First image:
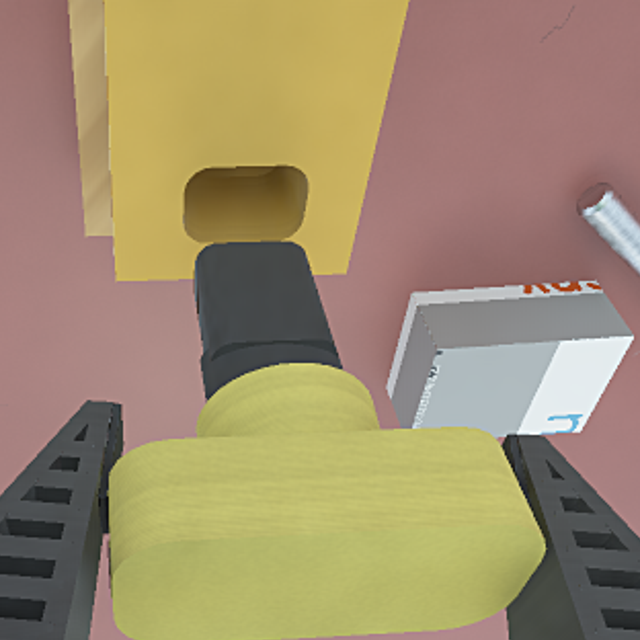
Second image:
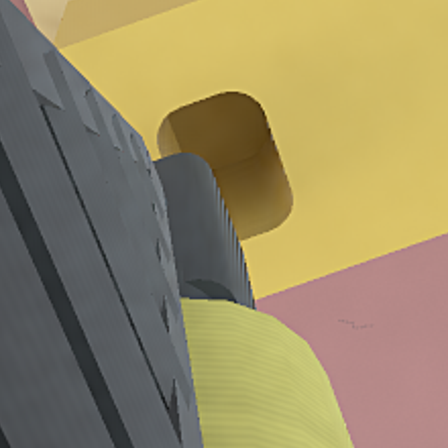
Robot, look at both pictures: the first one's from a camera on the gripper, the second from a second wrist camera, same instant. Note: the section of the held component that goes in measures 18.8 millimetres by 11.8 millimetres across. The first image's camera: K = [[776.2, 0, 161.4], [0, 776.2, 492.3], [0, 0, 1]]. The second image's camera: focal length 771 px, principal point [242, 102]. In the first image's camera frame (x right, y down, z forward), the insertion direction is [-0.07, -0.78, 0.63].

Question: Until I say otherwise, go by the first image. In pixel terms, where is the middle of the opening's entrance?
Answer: [245, 206]
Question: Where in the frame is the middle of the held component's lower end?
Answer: [248, 270]
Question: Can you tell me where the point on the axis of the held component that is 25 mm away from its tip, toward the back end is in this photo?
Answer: [271, 369]
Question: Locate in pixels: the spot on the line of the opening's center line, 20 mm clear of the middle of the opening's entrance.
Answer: [262, 276]
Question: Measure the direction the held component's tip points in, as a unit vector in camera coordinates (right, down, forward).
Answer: [-0.07, -0.78, 0.63]
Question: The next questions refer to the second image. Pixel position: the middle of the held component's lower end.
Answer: [180, 224]
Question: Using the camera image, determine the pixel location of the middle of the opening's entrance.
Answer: [227, 171]
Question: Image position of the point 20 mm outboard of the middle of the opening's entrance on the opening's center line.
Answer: [247, 258]
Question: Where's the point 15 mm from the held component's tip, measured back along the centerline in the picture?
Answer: [187, 301]
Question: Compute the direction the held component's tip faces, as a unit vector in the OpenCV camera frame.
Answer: [-0.12, -0.37, 0.92]
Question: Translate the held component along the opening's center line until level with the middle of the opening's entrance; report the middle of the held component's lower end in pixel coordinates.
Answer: [176, 189]
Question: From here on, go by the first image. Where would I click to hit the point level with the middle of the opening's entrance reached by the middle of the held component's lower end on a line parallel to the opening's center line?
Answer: [241, 241]
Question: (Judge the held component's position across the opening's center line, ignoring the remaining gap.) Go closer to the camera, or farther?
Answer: Closer.
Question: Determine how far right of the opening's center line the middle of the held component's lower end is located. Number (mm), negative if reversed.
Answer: -2.0
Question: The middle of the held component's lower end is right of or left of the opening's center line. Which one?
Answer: Left
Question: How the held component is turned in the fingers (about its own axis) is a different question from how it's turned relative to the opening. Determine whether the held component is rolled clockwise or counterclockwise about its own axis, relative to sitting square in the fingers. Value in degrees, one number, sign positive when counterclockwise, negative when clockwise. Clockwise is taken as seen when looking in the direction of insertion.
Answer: 0.3
